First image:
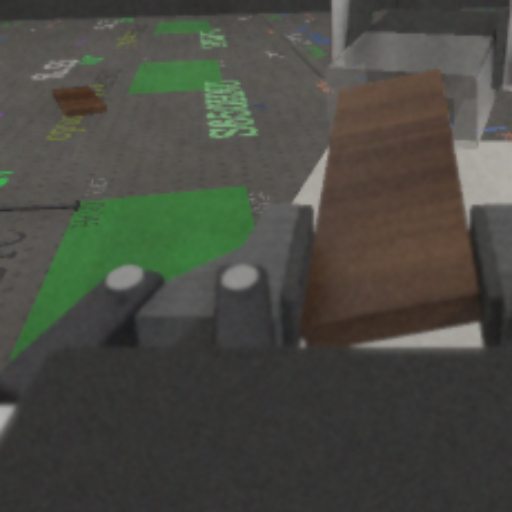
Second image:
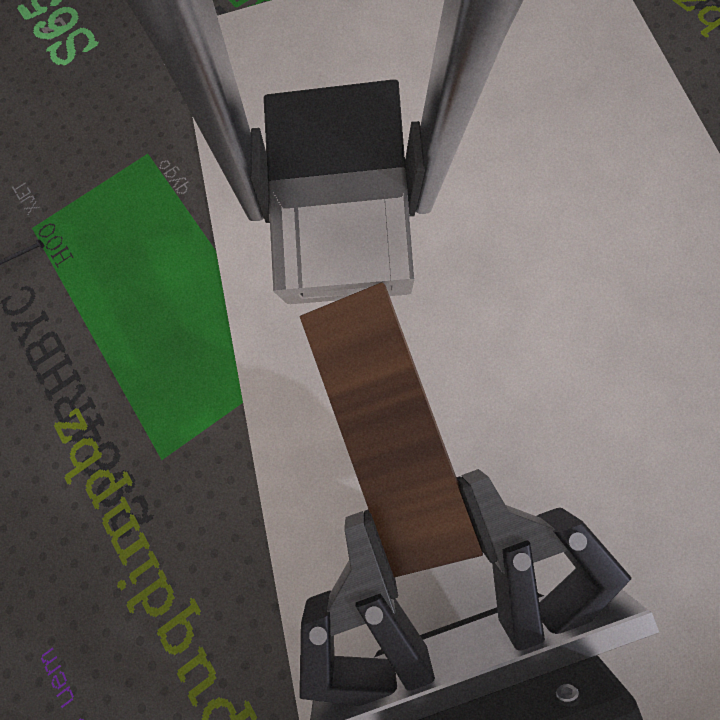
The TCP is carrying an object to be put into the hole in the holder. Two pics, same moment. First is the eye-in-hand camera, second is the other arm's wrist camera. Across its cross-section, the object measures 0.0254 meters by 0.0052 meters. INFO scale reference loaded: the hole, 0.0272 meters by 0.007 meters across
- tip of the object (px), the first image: (391, 88)
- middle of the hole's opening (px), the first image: (399, 107)
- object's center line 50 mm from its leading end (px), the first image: (391, 207)
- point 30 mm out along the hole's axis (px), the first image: (361, 163)
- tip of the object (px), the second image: (342, 300)
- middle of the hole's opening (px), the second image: (345, 292)
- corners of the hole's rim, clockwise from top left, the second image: (298, 293), (391, 285), (391, 291), (303, 298)
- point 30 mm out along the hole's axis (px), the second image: (352, 393)
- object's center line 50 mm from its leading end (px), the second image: (403, 468)
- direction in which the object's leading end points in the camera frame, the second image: [-0.34, -0.94, 0.05]
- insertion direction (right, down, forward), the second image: [-0.07, -0.99, 0.09]
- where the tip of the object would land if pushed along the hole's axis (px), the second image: (341, 287)
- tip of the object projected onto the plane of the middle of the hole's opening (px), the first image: (395, 82)
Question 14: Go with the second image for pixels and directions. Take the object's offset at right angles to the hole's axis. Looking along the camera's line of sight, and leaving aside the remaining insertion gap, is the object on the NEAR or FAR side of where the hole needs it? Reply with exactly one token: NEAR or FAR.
NEAR
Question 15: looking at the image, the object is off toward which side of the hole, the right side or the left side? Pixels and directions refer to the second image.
the left side
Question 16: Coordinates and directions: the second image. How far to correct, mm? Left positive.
-1.3 mm
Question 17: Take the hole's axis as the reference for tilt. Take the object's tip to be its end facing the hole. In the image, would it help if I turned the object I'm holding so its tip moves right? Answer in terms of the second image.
Yes
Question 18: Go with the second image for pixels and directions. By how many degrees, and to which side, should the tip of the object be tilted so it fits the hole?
16.2° to the right
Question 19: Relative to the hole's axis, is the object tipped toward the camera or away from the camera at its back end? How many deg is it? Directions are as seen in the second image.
away, 2.1 degrees
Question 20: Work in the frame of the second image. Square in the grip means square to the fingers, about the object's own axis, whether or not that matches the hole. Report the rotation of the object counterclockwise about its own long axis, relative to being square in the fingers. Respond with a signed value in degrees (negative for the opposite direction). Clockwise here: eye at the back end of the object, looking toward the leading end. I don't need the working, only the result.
13.0
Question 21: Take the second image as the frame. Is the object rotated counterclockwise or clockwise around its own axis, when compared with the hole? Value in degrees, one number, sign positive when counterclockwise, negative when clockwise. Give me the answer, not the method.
9.9
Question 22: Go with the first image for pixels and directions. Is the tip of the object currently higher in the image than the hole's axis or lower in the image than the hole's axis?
higher
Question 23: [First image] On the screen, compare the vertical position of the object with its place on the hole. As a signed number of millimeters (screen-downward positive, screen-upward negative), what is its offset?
-6.7 mm
